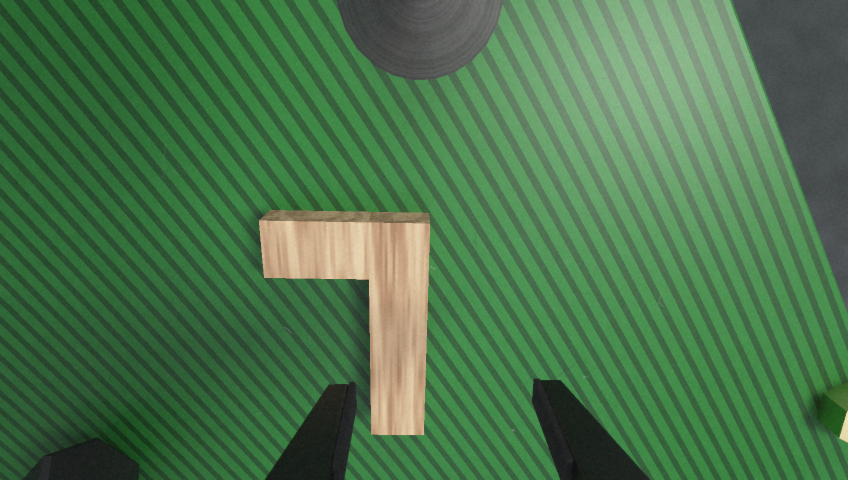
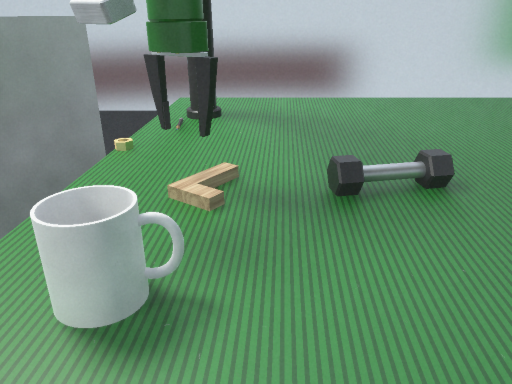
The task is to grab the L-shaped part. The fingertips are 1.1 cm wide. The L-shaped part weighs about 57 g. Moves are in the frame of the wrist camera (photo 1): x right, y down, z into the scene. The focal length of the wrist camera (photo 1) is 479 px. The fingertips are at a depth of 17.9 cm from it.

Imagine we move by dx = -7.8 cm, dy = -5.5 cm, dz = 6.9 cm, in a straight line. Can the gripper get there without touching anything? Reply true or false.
false

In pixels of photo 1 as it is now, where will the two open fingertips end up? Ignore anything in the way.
(225, 243) and (352, 241)

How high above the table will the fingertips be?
0.0 cm

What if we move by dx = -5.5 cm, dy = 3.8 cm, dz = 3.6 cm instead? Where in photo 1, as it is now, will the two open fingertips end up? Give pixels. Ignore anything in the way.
(244, 451) and (391, 447)

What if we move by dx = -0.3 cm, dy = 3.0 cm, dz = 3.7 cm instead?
(362, 433) and (508, 429)

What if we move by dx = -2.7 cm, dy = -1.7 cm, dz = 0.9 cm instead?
(290, 341) and (458, 338)

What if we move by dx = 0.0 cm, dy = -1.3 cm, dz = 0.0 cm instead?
(356, 359) and (532, 356)

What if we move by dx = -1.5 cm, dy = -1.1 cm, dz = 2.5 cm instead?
(328, 349) and (483, 346)

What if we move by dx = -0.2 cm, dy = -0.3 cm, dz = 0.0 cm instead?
(350, 386) and (526, 382)

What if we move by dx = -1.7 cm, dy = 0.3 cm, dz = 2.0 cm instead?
(322, 386) and (481, 383)
